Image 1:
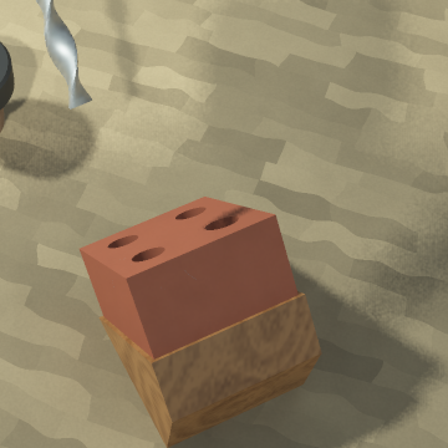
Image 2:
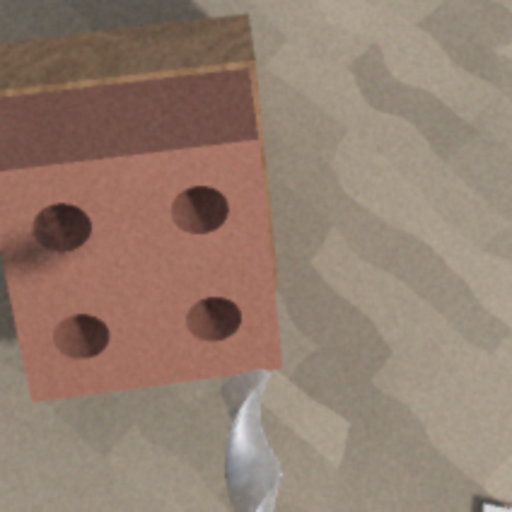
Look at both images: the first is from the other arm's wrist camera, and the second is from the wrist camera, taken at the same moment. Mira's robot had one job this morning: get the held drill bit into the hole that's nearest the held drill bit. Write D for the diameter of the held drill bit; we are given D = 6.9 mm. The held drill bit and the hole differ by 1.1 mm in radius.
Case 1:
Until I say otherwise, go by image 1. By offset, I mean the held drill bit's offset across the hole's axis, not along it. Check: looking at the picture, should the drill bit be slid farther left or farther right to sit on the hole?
Farther right
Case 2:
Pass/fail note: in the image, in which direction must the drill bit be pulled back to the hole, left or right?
Right
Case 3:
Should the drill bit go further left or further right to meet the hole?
right
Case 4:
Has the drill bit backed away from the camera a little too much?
No
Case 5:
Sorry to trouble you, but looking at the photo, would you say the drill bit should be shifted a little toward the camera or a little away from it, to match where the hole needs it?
away
